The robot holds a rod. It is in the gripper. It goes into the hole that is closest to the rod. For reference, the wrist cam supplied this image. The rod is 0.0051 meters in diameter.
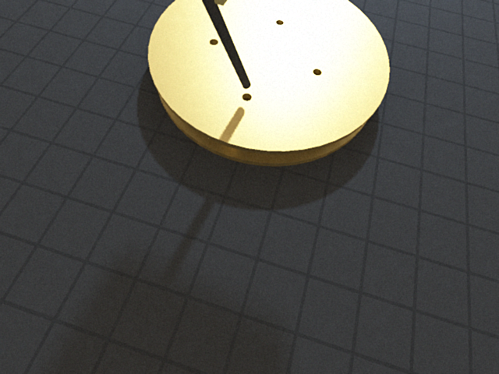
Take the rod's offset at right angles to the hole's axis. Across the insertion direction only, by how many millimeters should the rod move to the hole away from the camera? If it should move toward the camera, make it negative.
-1.4 mm
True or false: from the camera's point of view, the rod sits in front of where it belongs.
False
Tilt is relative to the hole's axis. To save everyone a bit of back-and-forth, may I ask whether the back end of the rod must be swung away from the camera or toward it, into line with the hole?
Away
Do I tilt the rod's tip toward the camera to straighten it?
Yes.
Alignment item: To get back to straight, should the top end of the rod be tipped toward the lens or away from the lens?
The top end should be tipped 5° away from the lens.
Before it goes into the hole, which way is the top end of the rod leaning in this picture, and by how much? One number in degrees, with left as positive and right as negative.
19°
